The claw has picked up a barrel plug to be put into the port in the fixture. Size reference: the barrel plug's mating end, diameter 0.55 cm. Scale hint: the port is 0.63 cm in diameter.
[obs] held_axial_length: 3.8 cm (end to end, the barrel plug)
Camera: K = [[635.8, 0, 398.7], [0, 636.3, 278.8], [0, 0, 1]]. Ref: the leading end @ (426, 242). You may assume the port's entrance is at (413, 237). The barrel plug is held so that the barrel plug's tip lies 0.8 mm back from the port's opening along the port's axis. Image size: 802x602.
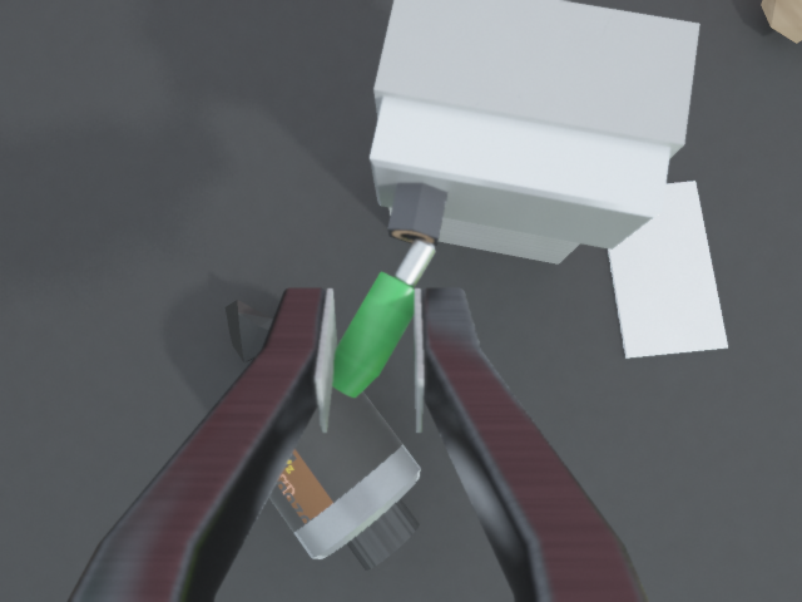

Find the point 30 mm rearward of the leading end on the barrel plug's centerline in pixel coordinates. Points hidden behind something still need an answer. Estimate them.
(360, 357)

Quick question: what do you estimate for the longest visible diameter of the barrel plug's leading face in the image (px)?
17 px

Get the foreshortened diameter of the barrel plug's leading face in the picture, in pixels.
2 px

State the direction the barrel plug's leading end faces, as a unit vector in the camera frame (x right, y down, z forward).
[0.50, -0.86, 0.05]

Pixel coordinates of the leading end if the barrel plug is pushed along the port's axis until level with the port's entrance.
(427, 239)

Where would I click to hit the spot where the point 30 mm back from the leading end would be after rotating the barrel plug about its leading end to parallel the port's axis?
(400, 373)

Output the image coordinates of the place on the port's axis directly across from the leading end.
(412, 240)

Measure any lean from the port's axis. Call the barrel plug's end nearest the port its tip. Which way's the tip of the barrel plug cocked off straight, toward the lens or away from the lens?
Toward

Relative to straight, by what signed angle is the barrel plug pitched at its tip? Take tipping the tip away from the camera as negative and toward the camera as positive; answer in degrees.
+7°

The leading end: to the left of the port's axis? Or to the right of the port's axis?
Right

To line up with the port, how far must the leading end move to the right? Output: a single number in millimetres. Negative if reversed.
-3.3

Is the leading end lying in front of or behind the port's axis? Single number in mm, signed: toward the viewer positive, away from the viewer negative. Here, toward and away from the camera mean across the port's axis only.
0.9

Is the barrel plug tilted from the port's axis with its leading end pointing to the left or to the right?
Right

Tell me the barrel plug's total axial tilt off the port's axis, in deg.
20°
